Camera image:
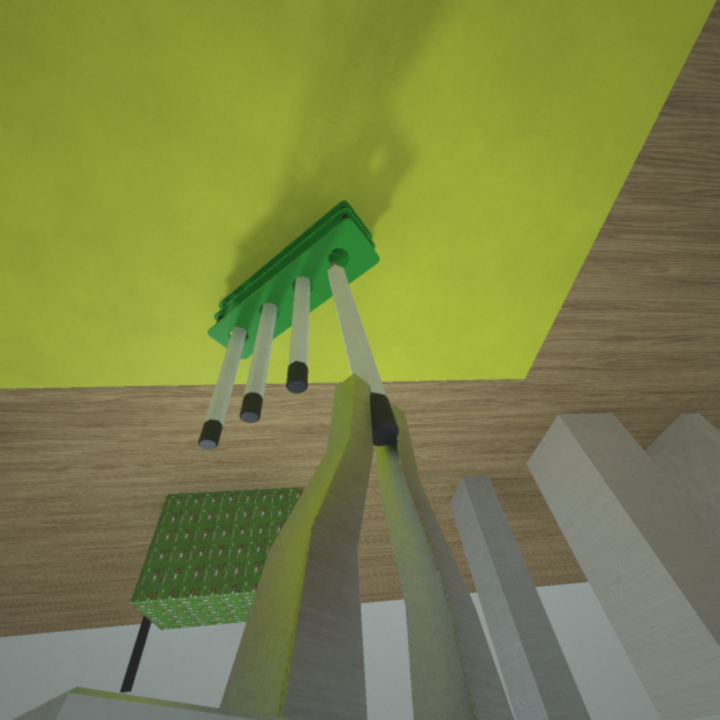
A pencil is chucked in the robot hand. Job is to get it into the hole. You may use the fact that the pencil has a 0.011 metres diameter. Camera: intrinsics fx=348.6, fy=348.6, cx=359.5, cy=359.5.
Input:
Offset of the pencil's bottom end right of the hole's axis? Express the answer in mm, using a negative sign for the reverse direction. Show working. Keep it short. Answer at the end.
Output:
Leading end at [332, 261], hole at [339, 258]
Gap along the axis ≈ 22.5 mm
Pushed straight in, it lands at [331, 247]
Its miss has a component of 6.3 px left
Scale that way ≈ 1.43 px/mm
Offset = 6.3 / 1.43 = 4.4 mm
Answer: -4.4

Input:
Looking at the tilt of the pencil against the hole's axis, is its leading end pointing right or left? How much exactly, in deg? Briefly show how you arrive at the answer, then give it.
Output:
Leading end at [332, 261]
50 mm back along its center line: [342, 296]
If it were straight, that would be at [336, 302]
The difference has a component of 6.8 px right
At about 1.89 px/mm, that's 6.8 / 1.89 = 3.6 mm
Its back end leans asin(3.6 / 50) = 4° that way, so its leading end points left
Answer: 4 deg left

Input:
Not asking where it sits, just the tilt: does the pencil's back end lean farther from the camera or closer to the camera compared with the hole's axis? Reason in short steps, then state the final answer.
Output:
If it were straight, the pencil would be seen about 25° from end-on
It's seen about 21° from end-on
Its back end leans 25 - 21 = 4° closer to the camera, so its leading end points farther from the camera
Answer: closer

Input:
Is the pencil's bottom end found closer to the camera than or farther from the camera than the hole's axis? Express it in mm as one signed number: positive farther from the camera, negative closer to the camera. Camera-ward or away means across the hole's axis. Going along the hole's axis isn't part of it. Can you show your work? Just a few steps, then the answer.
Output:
Leading end at [332, 261], hole at [339, 258]
Gap along the axis ≈ 22.5 mm
Pushed straight in, it lands at [331, 247]
Its miss has a component of 10.8 px closer to the camera
Scale that way ≈ 1.38 px/mm
Offset = 10.8 / 1.38 = 7.8 mm
Answer: -7.8
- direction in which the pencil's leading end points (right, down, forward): [-0.17, -0.59, 0.79]
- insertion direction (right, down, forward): [-0.10, -0.64, 0.76]
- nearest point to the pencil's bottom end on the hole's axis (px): [340, 272]
